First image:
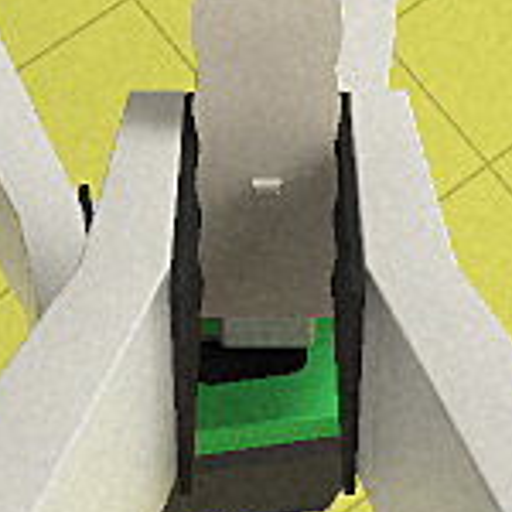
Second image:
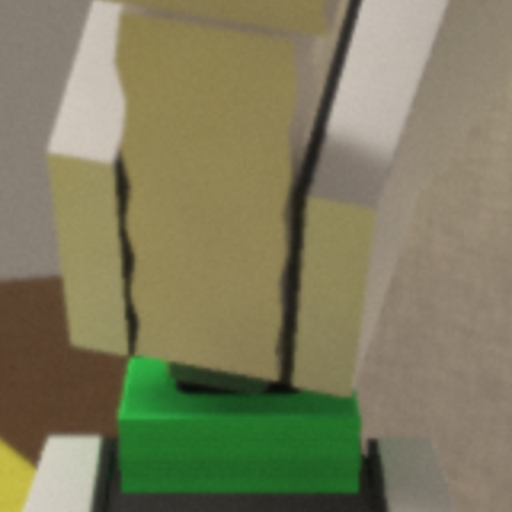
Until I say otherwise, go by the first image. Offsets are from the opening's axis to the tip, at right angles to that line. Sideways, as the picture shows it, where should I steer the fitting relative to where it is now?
Further left

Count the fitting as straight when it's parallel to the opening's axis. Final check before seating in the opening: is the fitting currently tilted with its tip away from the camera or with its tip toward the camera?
It is tilted with its tip 26.2° toward the camera.

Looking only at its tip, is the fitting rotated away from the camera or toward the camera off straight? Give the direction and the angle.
Toward the camera, 26.2°

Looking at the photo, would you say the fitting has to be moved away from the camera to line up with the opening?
No

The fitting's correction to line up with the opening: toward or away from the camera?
Toward

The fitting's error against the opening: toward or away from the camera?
Away

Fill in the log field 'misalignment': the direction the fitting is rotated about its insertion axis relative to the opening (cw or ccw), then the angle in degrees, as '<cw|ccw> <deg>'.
cw 12.4

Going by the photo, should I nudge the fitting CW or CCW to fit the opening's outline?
Nudge it 12.4° CCW.

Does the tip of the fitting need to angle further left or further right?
Further left

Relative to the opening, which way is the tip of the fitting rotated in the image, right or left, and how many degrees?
Right, 14.4 degrees

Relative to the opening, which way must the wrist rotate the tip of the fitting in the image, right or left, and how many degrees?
Left, 14.4 degrees
